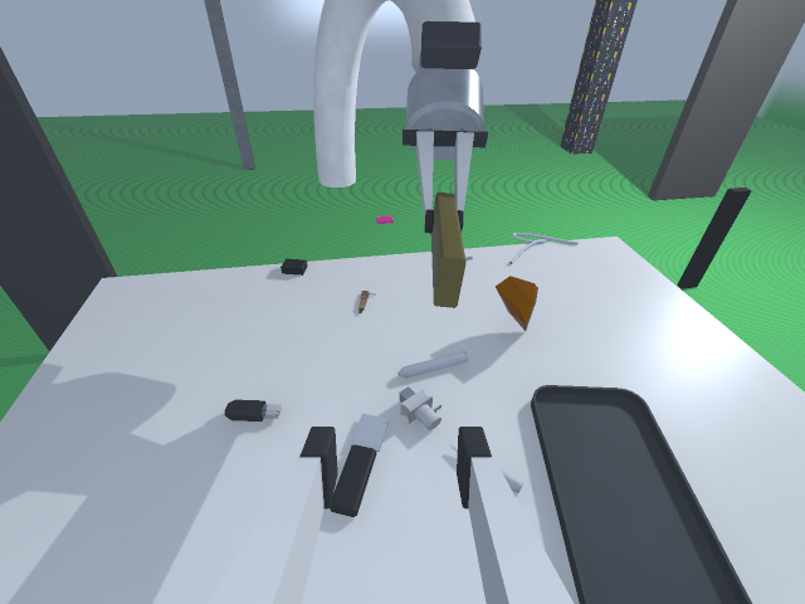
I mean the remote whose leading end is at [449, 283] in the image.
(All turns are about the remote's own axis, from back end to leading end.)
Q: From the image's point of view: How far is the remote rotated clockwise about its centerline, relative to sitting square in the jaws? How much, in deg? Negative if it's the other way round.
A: 4
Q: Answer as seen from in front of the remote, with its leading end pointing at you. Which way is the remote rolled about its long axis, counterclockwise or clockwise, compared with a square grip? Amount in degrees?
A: clockwise, 4 degrees
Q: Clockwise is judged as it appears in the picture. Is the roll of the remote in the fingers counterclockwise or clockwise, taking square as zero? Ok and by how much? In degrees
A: clockwise, 4 degrees
